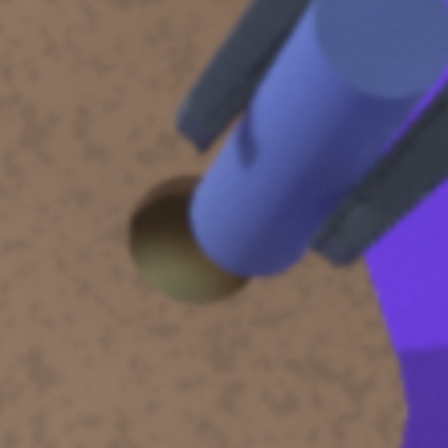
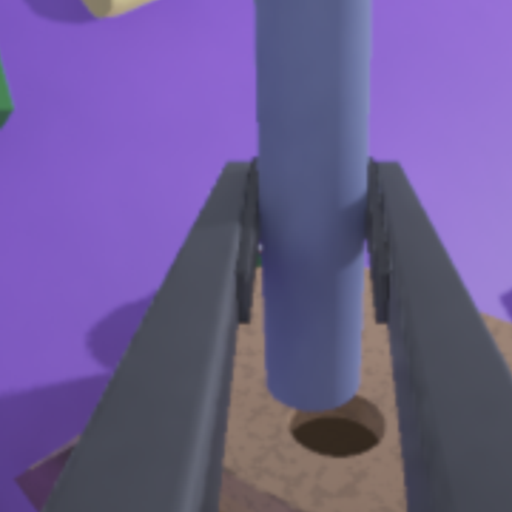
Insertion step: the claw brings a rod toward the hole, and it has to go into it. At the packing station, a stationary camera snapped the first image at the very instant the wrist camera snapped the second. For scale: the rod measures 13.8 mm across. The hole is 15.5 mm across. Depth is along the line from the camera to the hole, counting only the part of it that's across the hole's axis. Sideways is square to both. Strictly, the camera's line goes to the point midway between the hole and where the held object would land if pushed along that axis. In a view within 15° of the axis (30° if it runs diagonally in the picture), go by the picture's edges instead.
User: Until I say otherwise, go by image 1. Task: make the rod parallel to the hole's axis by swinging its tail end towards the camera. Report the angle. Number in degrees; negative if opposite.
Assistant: -1
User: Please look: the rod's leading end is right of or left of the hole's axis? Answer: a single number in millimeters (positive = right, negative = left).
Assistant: +4.8
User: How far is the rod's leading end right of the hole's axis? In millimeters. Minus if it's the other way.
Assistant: +4.8
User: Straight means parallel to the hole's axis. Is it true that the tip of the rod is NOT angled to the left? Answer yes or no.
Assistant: no
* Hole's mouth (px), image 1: (195, 239)
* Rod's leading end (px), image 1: (253, 218)
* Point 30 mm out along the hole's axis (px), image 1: (236, 147)
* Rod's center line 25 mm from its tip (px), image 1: (302, 147)
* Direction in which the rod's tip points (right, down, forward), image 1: [-0.32, 0.16, 0.93]
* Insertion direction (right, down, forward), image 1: [-0.28, 0.20, 0.94]
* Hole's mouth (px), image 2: (336, 422)
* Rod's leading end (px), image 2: (312, 379)
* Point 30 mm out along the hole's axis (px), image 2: (352, 266)
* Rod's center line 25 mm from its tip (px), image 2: (312, 236)
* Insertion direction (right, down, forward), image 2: [-0.06, 0.94, 0.33]
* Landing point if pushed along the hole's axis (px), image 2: (308, 432)
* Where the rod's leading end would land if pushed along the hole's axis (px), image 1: (238, 250)
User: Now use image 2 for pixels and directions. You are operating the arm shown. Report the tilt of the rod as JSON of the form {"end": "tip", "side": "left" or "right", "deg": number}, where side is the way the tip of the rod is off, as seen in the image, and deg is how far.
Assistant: {"end": "tip", "side": "right", "deg": 3}
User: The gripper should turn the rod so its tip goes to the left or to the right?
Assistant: So the tip goes to the left.
